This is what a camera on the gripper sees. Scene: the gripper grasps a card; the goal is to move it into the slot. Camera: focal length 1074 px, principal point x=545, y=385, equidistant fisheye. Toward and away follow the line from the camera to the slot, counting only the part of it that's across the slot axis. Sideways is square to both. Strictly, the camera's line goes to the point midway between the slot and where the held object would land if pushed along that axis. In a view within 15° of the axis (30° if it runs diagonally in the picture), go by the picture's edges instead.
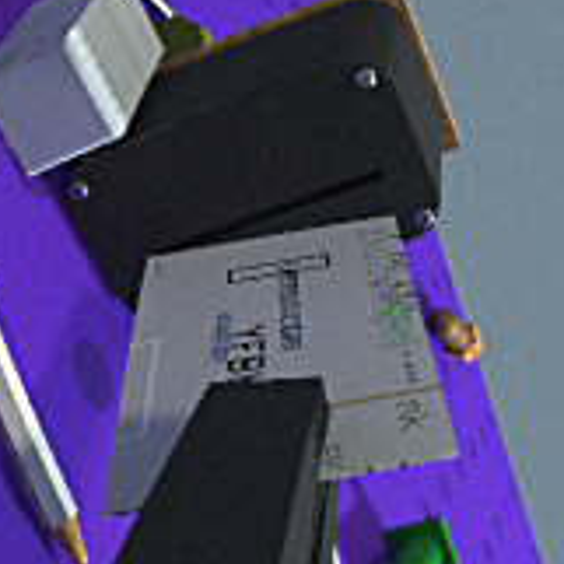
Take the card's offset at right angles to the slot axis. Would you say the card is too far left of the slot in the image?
No
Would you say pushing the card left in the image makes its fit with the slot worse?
No
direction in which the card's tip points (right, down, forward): [-0.23, -0.54, 0.81]
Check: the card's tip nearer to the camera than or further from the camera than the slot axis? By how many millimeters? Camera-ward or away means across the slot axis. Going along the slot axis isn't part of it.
0 mm
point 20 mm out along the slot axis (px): x=252, y=259
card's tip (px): x=270, y=237
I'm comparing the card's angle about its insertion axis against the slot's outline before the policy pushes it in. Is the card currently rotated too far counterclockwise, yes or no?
No.
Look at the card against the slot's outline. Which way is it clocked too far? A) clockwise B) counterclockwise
A
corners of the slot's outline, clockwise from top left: x=154, y=250, x=380, y=168, x=384, y=178, x=159, y=259
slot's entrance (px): x=265, y=215
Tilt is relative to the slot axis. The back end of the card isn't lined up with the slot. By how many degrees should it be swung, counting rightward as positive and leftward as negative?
-7°
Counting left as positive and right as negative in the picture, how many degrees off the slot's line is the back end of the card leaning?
-7°
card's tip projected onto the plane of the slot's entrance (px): x=275, y=218
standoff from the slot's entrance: 9 mm
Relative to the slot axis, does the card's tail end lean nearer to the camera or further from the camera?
nearer
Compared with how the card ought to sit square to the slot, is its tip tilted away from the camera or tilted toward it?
Away from the camera
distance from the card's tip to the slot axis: 2 mm
